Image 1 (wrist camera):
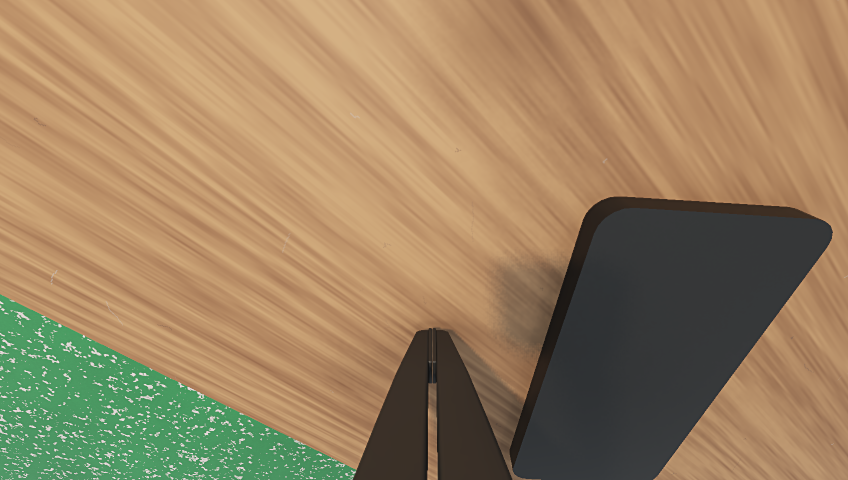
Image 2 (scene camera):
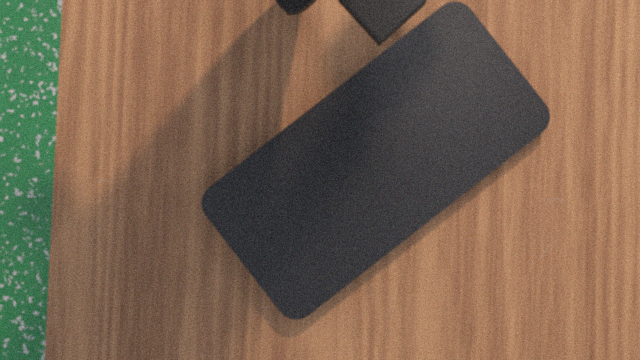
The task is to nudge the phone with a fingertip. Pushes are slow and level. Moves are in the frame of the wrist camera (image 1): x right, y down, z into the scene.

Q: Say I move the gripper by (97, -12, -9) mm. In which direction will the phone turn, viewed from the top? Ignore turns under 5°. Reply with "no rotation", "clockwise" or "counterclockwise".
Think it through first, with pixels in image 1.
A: The push goes from (432, 338) to (728, 310).
In image 1, it goes mostly right.
The center of mass is at (627, 374).
The push's line passes above the center of mass.
Pushing right, above the center of mass, turns it clockwise.
Answer: clockwise

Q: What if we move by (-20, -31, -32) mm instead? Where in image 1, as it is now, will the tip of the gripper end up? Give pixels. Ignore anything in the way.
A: (356, 256)

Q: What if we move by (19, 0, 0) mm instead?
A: (484, 338)
